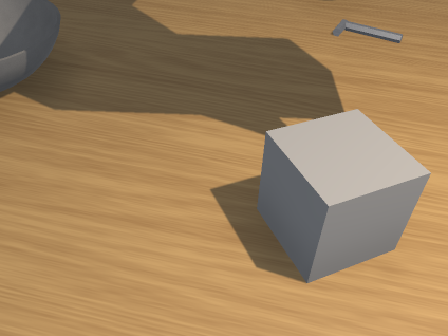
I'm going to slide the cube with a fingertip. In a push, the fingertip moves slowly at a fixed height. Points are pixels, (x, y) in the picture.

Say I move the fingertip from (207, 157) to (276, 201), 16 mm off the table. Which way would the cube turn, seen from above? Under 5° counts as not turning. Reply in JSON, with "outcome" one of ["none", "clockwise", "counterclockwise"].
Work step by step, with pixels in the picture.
In the picture, it goes mostly right.
The center of mass is at (333, 193). Projected to the push's height, it's at (328, 211).
The push's line passes below the center of mass.
Pushing right, below the center of mass, turns it counterclockwise.
Answer: {"outcome": "counterclockwise"}
